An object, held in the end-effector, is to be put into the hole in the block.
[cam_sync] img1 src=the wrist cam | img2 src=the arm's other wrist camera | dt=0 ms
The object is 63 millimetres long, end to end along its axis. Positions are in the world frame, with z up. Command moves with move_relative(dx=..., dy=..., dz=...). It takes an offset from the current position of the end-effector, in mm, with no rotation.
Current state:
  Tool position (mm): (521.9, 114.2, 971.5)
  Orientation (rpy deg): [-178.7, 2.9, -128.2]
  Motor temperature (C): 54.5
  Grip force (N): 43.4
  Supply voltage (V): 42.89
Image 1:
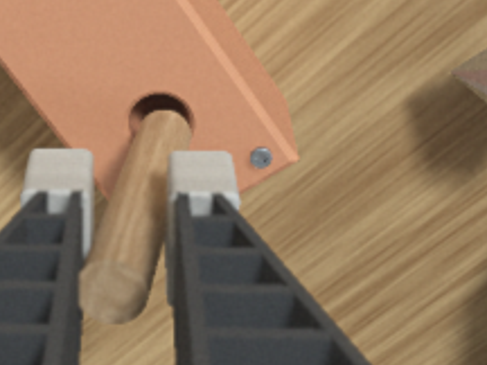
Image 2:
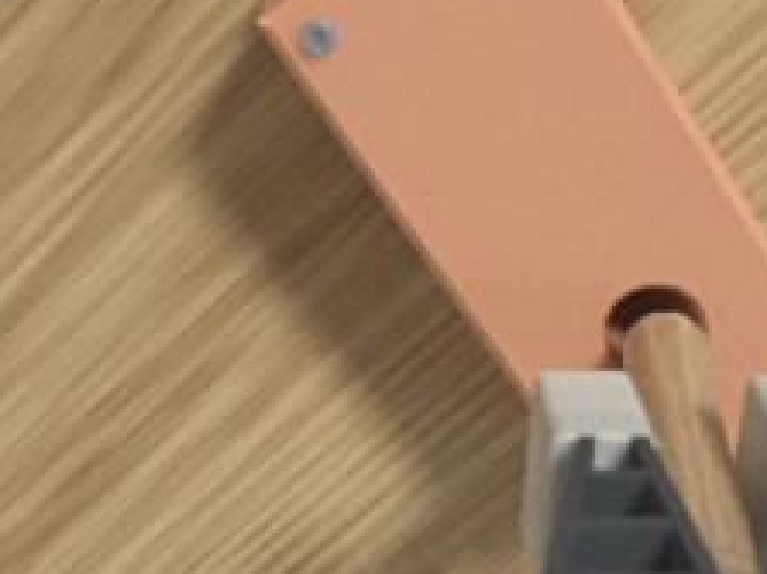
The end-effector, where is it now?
(521.9, 114.2, 971.5)

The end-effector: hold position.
move_relative(dx=0.0, dy=0.0, dz=0.0)
